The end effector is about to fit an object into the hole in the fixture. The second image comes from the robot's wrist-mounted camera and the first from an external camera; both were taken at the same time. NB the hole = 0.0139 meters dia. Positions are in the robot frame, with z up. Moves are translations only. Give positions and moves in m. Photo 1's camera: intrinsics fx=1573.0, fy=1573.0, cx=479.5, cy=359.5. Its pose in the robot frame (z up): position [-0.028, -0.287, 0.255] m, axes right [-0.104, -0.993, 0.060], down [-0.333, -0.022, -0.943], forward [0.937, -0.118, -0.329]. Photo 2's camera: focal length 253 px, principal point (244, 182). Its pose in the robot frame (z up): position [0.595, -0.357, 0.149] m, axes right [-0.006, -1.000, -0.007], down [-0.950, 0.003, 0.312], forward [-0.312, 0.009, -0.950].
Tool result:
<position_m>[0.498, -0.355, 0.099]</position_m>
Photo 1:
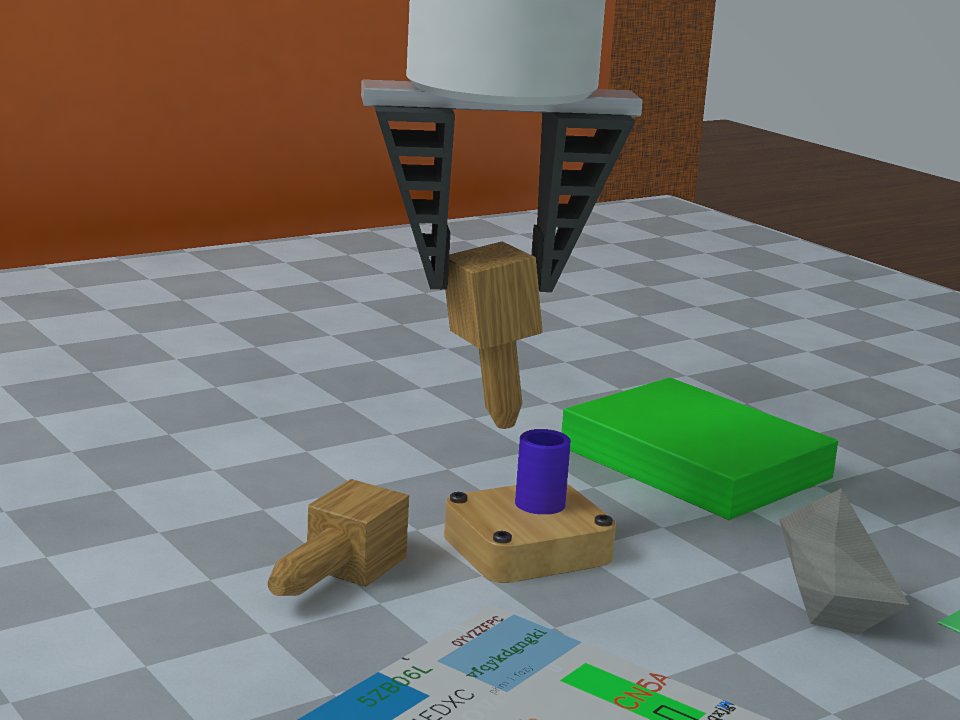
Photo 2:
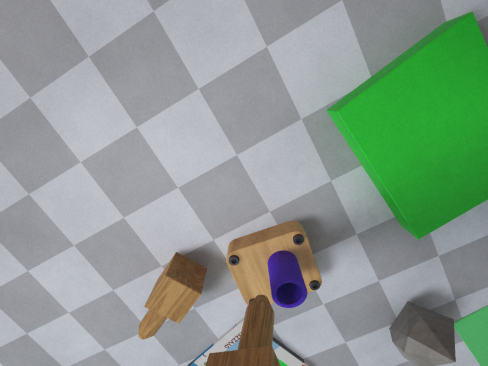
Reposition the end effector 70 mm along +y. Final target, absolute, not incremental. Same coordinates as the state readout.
[0.498, -0.285, 0.099]

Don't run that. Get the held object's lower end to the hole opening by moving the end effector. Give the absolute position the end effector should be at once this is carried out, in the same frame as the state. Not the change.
[0.497, -0.370, 0.094]
